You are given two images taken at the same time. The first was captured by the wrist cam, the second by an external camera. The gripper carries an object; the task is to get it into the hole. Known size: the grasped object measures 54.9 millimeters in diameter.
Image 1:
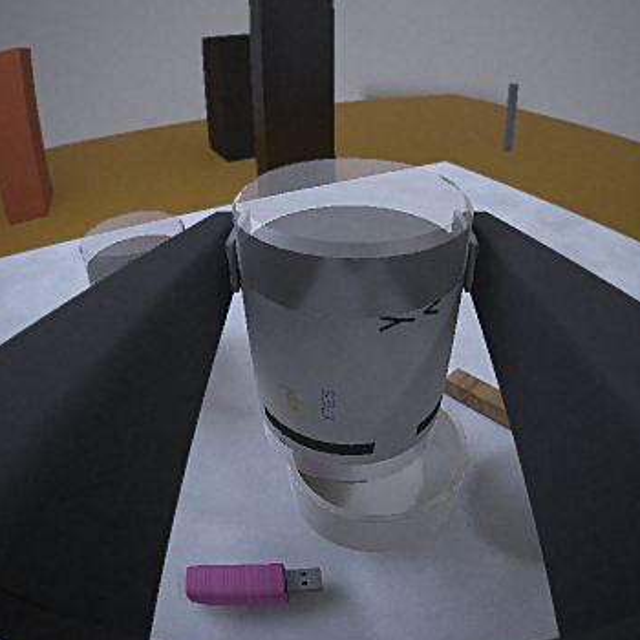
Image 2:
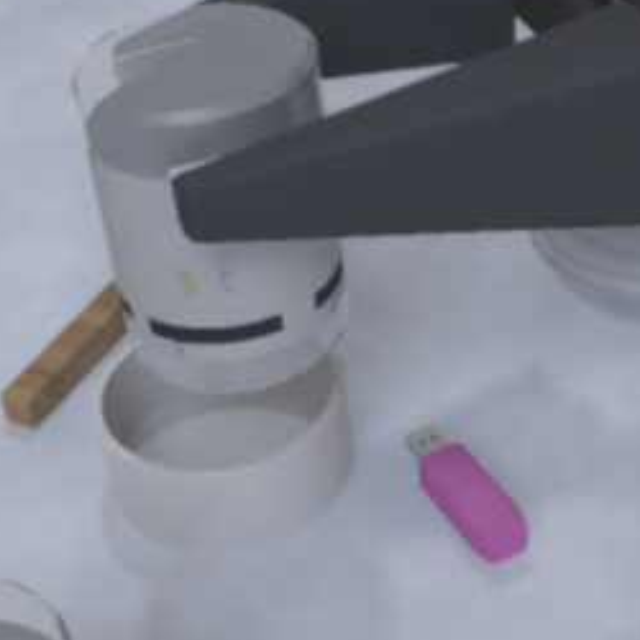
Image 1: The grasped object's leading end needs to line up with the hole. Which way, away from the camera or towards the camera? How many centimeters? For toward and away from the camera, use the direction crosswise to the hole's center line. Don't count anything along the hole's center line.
0.78 cm away
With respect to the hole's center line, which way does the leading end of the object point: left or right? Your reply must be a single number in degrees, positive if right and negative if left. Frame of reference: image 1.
0
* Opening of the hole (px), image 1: (377, 442)
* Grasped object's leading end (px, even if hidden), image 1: (349, 415)
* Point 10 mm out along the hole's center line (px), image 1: (378, 426)
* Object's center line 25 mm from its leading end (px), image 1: (350, 359)
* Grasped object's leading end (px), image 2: (240, 327)
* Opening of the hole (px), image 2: (217, 387)
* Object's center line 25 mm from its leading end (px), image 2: (225, 245)
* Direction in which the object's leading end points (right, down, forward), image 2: [0.11, 0.79, 0.60]
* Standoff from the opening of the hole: 2.48 cm
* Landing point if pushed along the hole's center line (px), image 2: (253, 402)
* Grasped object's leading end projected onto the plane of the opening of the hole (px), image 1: (349, 458)
